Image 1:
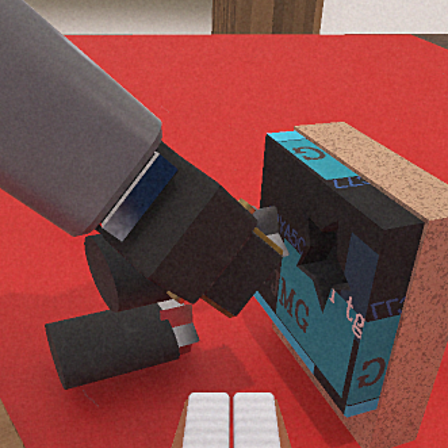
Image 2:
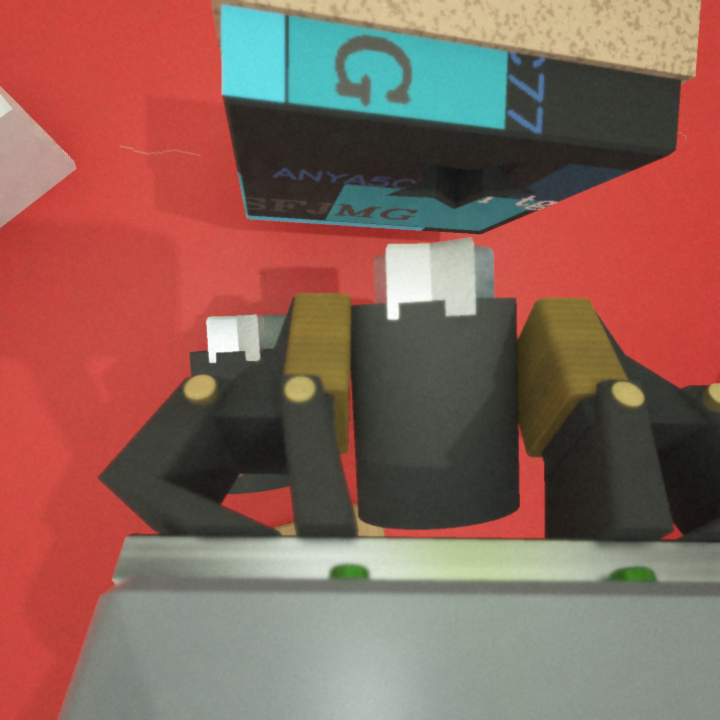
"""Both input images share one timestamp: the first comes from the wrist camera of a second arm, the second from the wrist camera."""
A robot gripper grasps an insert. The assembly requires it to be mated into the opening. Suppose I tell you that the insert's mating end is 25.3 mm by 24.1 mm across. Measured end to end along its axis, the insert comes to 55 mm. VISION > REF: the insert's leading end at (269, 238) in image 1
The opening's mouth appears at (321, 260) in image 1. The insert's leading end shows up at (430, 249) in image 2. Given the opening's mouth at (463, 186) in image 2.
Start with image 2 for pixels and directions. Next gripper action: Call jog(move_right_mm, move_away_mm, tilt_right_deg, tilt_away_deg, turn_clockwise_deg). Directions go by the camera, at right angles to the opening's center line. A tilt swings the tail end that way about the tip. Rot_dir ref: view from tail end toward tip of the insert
jog(6.2, 8.7, -4, -1, 5)

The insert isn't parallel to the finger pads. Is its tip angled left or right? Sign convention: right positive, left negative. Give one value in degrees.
-4
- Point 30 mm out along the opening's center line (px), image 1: (235, 275)
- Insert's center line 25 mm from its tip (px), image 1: (197, 253)
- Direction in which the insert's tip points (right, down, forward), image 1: [0.90, -0.21, 0.39]
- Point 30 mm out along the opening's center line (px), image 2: (458, 324)
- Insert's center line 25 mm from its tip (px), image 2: (435, 370)
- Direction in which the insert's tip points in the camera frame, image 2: [-0.05, -0.99, -0.09]
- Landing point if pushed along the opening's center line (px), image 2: (433, 174)
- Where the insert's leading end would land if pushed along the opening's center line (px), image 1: (309, 232)

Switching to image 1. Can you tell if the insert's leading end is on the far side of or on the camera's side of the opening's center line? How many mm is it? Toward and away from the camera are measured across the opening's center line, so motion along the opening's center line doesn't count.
4.5 mm to the far side

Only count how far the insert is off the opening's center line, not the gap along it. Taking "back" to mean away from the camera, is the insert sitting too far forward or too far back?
too far back
